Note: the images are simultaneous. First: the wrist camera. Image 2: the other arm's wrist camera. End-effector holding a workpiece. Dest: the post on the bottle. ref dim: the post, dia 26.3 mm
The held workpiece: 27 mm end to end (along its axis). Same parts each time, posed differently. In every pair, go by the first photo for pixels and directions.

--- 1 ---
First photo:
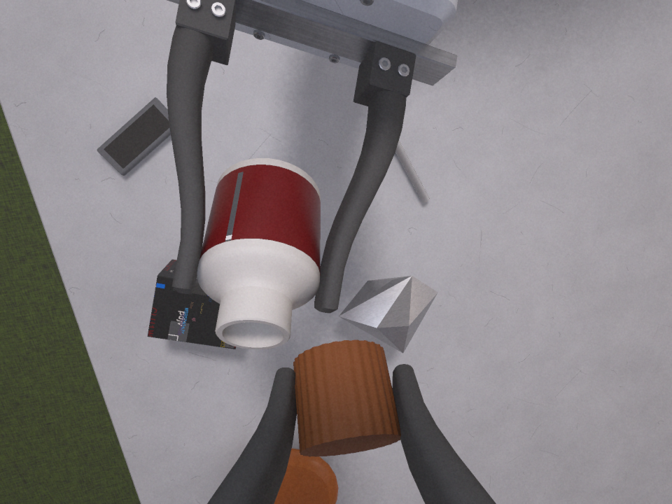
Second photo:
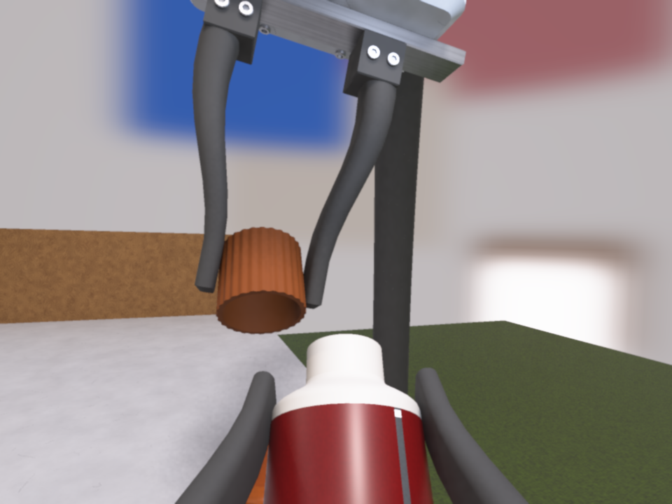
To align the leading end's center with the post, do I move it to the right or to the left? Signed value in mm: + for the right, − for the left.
-30
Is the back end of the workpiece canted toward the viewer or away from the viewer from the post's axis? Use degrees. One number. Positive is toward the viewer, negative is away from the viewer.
-0.5

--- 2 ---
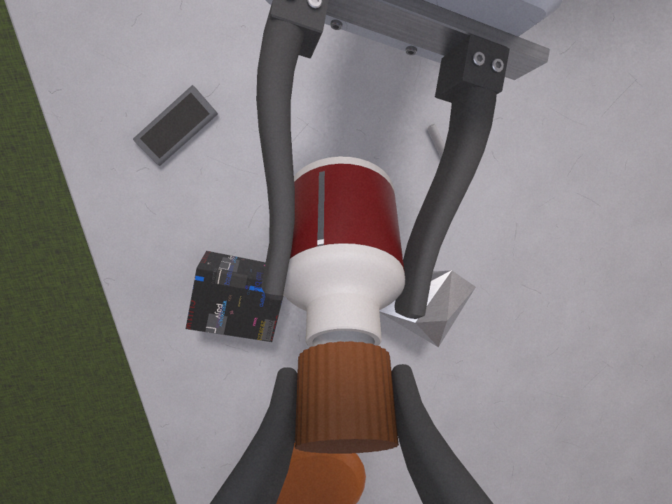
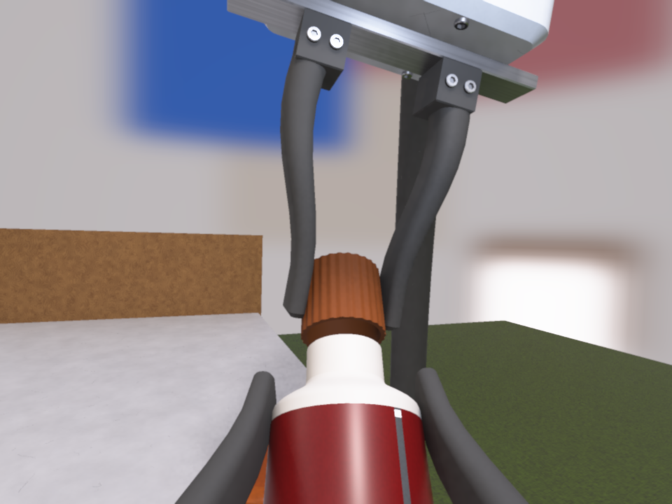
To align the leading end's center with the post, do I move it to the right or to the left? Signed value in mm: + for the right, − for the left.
0
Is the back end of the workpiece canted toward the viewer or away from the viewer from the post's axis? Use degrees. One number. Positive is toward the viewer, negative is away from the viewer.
0.1

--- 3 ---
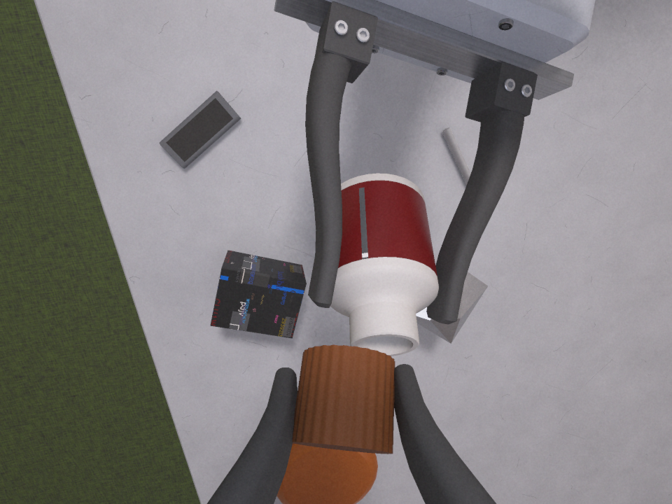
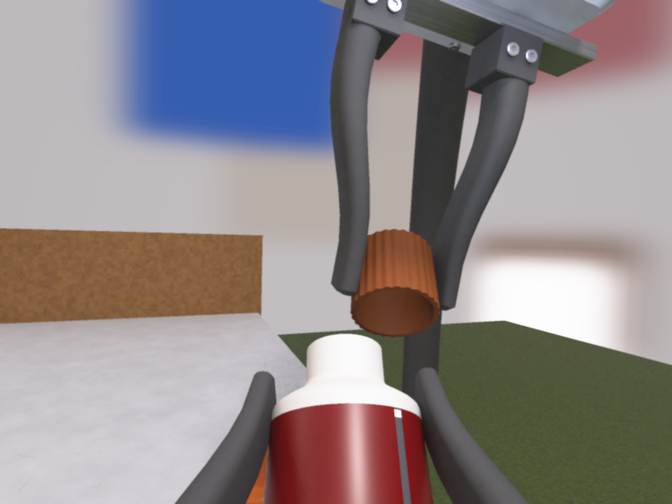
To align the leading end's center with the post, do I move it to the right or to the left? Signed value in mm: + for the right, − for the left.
13
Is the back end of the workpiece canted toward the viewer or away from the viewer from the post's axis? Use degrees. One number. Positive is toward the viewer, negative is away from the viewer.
-3.2

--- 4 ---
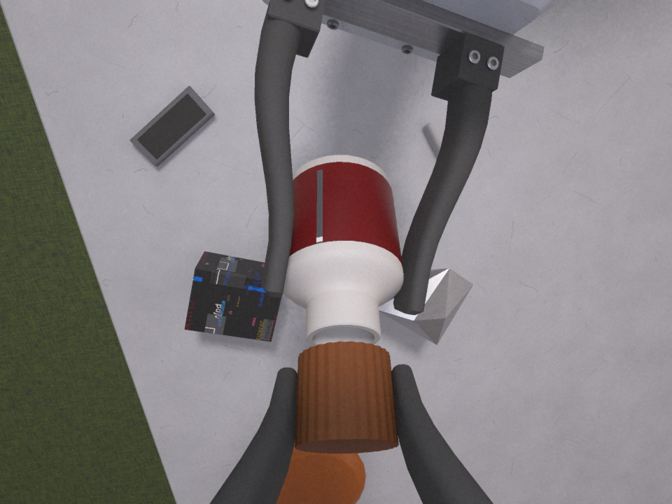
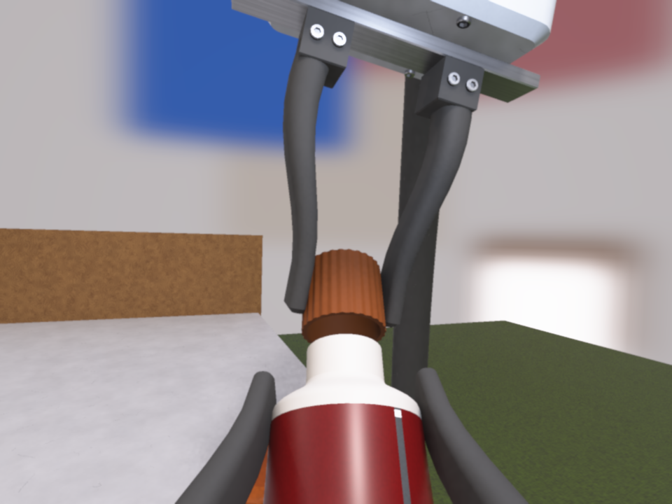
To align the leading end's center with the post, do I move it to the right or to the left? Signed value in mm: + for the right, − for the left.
0
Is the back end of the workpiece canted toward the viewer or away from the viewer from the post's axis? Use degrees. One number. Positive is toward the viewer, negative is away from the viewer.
0.0
